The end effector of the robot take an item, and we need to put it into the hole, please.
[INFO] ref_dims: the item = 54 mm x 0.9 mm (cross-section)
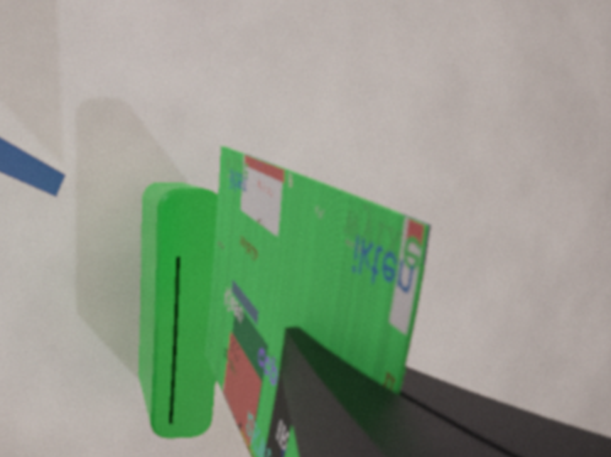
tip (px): [215, 255]
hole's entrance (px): [174, 344]
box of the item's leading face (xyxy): [204, 151, 223, 349]
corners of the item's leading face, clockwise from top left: [219, 151], [223, 151], [208, 349], [204, 349]
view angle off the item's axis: 21°
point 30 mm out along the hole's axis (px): [193, 382]
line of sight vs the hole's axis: 21°
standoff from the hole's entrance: 27.6 mm
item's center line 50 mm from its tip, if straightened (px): [284, 307]
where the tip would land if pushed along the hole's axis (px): [193, 238]
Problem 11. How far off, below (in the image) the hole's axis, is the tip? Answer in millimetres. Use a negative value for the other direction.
-32.5
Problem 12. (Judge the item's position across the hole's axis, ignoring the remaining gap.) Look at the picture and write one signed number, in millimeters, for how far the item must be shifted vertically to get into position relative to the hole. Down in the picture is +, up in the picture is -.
+32.5 mm
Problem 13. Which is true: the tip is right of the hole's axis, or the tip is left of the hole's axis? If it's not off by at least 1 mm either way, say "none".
right
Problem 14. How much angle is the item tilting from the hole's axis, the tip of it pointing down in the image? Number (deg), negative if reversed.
-6
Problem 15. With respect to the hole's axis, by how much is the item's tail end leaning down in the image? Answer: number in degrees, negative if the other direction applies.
6
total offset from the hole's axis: 32.9 mm
